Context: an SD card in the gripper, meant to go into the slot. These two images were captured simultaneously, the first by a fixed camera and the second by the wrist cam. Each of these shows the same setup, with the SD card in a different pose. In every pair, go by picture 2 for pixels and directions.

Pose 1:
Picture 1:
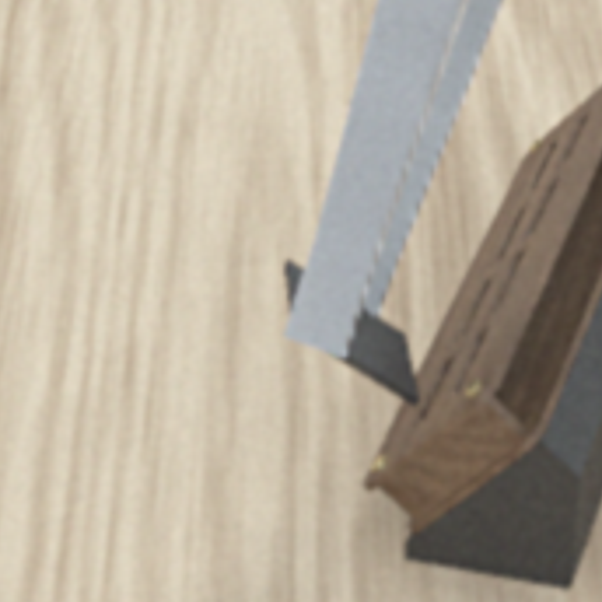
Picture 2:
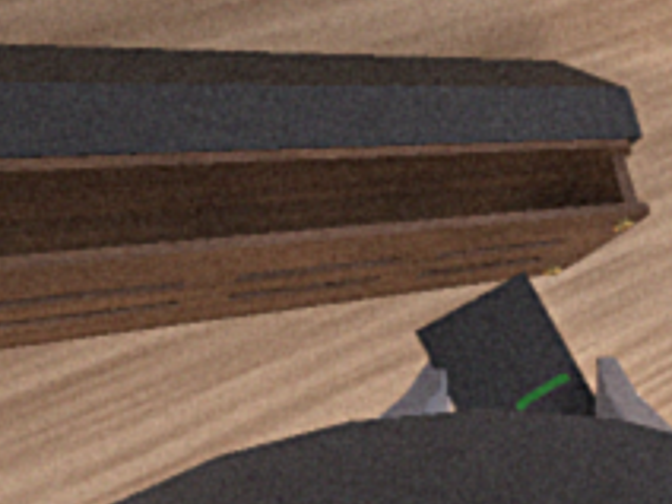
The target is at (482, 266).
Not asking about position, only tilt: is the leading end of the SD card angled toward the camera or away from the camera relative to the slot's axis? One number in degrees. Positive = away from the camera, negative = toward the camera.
-8

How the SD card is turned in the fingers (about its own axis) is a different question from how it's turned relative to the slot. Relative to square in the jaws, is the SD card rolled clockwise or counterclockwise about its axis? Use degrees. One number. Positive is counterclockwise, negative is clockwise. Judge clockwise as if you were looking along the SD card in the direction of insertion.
-16
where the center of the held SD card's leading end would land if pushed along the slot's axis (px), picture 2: (464, 272)
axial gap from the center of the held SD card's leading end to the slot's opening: 0.0057 m

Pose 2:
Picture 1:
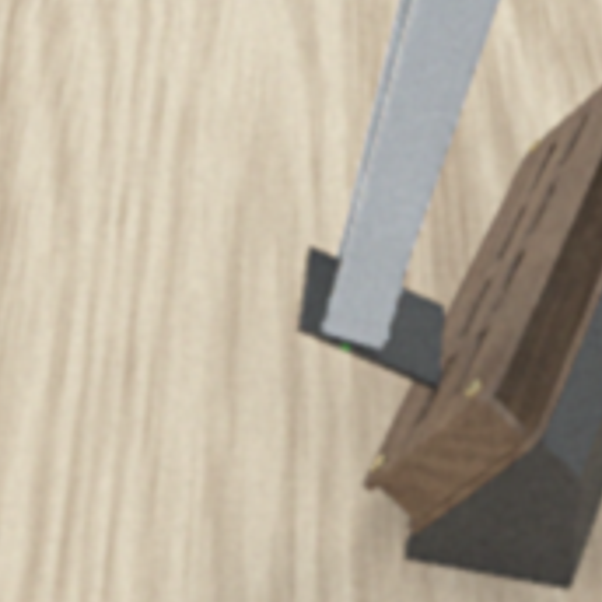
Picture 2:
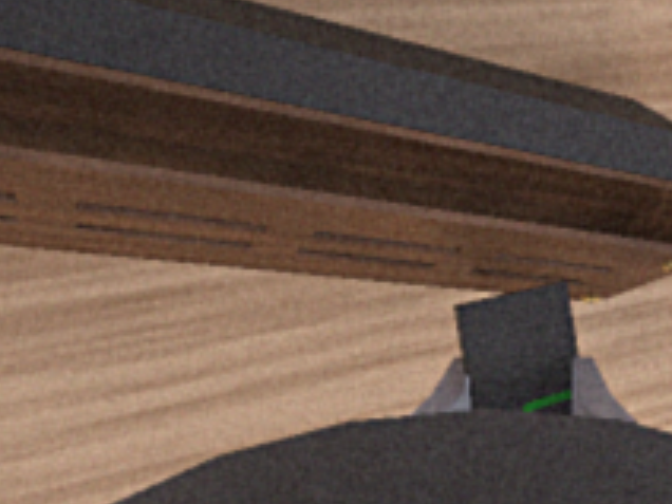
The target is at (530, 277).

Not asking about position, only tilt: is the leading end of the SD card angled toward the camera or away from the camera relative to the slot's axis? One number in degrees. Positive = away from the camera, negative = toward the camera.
-18

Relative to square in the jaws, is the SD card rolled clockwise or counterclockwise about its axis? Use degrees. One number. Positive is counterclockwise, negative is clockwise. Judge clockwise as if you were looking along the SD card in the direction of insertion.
-32
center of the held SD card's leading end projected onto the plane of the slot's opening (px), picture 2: (512, 269)
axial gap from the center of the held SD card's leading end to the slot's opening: 0.0044 m

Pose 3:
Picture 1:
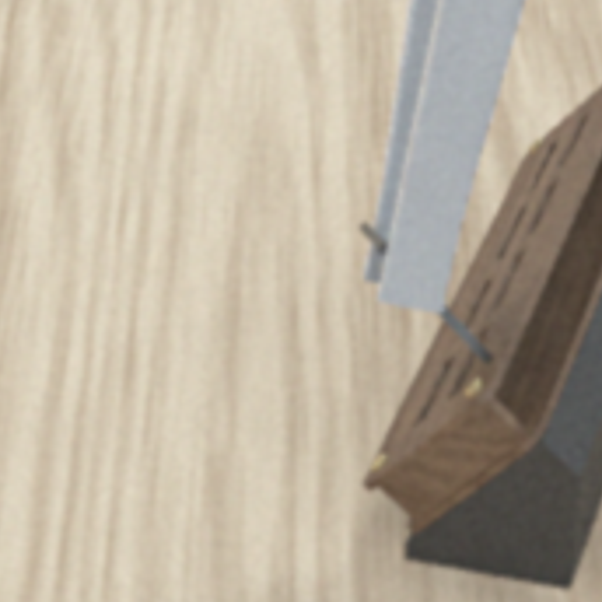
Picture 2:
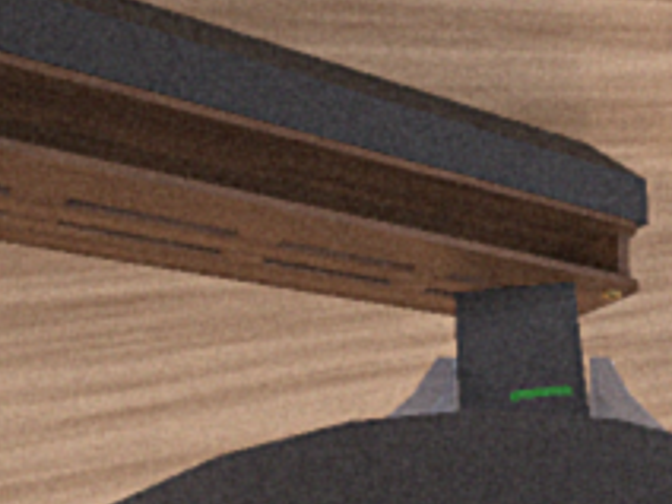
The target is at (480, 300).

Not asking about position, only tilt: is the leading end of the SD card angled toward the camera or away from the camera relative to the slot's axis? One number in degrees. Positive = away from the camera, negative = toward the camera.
3

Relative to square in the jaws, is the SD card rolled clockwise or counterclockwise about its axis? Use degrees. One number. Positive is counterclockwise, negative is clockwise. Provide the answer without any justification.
0
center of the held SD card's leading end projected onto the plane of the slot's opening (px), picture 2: (514, 281)
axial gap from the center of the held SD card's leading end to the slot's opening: 0.0013 m

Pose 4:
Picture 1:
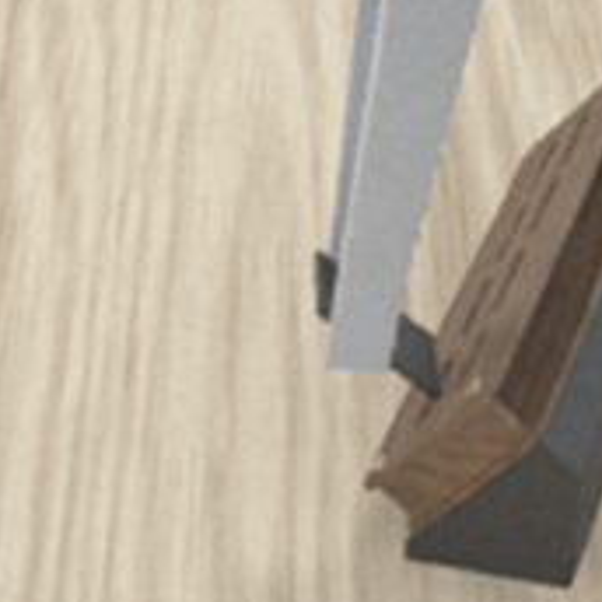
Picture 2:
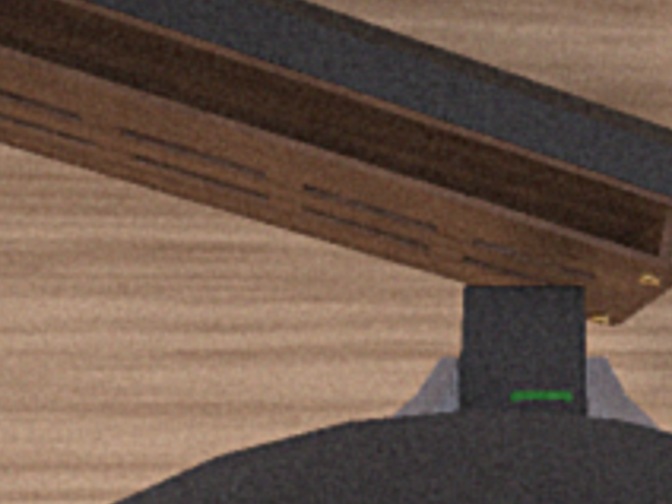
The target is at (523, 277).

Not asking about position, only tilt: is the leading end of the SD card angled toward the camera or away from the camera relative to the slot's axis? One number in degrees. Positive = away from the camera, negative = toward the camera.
-1

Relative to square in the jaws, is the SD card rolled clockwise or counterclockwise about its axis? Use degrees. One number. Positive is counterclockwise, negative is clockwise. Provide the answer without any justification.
0
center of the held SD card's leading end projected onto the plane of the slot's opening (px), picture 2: (528, 271)
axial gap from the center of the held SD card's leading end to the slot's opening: 0.0034 m

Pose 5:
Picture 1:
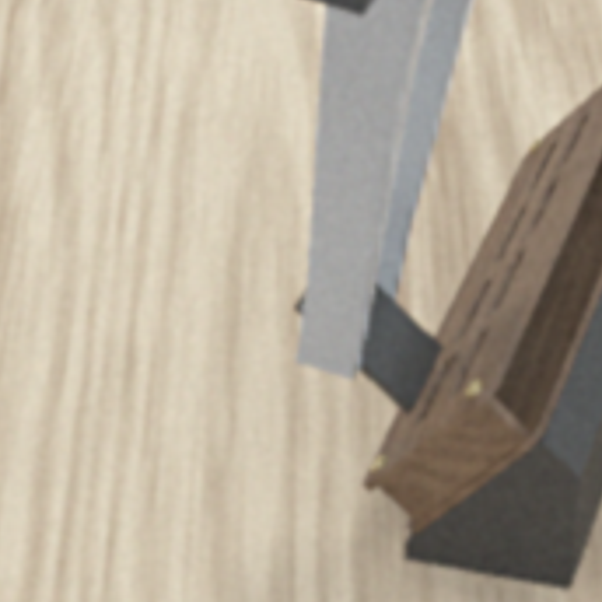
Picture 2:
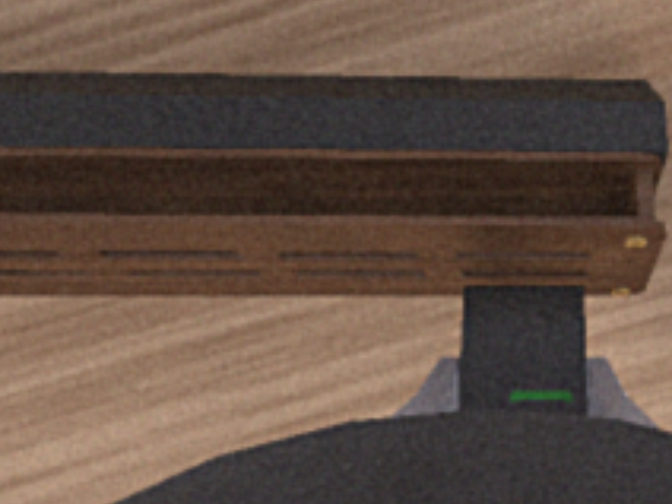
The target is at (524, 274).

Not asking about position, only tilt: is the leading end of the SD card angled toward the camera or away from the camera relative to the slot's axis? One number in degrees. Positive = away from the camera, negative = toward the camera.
0

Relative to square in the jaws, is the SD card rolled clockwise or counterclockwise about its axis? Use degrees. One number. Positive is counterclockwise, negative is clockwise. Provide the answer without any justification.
0
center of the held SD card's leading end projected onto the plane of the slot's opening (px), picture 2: (524, 274)
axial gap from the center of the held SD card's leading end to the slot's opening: 0.0026 m
